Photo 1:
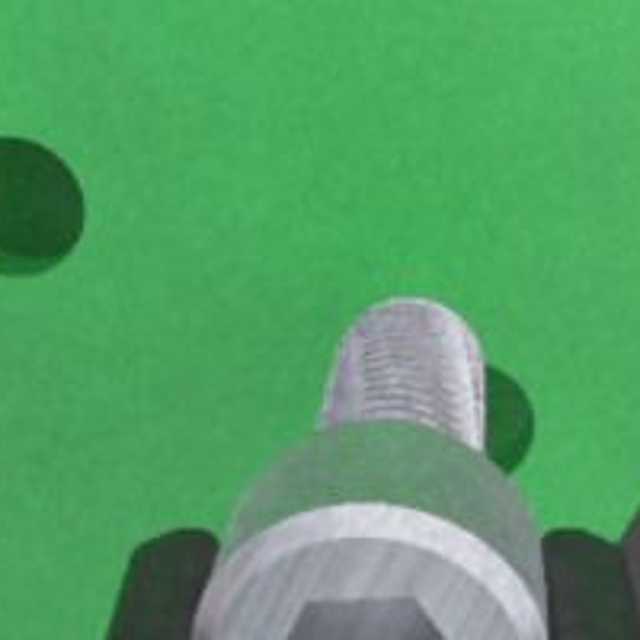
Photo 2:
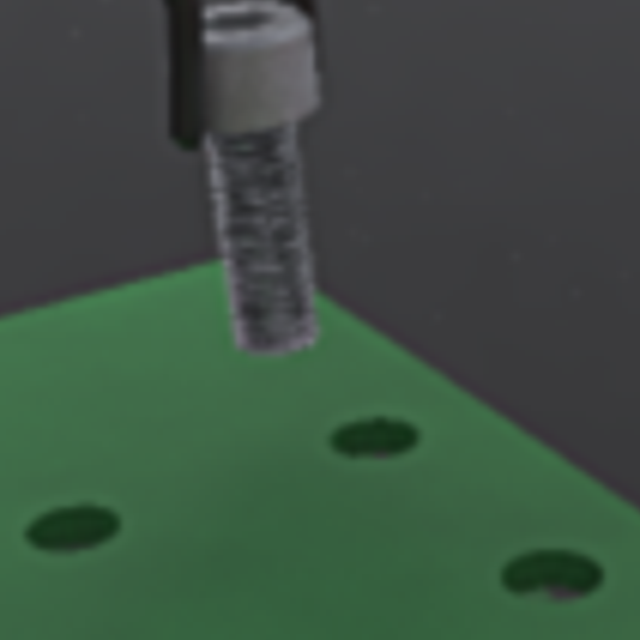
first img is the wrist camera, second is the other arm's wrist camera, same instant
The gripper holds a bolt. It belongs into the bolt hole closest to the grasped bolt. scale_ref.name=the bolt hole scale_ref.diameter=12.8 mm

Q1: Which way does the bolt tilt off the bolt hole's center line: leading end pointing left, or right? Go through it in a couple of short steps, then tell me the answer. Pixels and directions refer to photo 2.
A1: Leading end at (276, 339)
30 mm back along its center line: (250, 133)
If it were straight, that would be at (257, 130)
The difference has a component of 6.7 px left
At about 7.67 px/mm, that's 6.7 / 7.67 = 0.9 mm
Its back end leans asin(0.9 / 30) = 2° that way, so its leading end points right
Answer: right
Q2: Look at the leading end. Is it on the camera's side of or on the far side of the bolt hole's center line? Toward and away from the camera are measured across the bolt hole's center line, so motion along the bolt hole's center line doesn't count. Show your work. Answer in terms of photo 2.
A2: Photo 2: leading end at (276, 339), bolt hole at (374, 438)
Photo 1: leading end at (410, 364), bolt hole at (465, 426)
Let g be the gap along the axis, d the offset away from photo 2's camera, and s the offset to the right in photo 2
s ≈ -12.4 mm
In photo 2 it looks 14.4 mm out along the axis: 0.9 g + 0.45 d + 0.01 s = 14.4
In photo 1 it looks -4.0 mm across the axis (right is positive): 0.85 d + 0.53 s = -4.0
Solving: g = 14.6 mm, d = 3.0 mm
Answer: far side
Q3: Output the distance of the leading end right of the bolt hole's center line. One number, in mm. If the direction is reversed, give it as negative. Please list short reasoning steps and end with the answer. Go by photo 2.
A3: Leading end at (276, 339), bolt hole at (374, 438)
Gap along the axis ≈ 14.7 mm
Pushed straight in, it lands at (285, 435)
Its miss has a component of 88.7 px left
Scale that way ≈ 7.18 px/mm
Offset = 88.7 / 7.18 = 12.4 mm
Answer: -12.4
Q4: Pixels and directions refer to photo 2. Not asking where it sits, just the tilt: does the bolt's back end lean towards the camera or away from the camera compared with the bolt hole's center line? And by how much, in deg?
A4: towards, 2°
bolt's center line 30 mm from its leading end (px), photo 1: (386, 539)
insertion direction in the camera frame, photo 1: [0.00, -0.29, 0.96]
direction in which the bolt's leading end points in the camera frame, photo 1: [0.04, -0.28, 0.96]
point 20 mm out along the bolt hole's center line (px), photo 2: (365, 305)
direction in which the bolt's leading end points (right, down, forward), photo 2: [0.13, 0.82, 0.56]
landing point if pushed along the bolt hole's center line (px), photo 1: (410, 305)
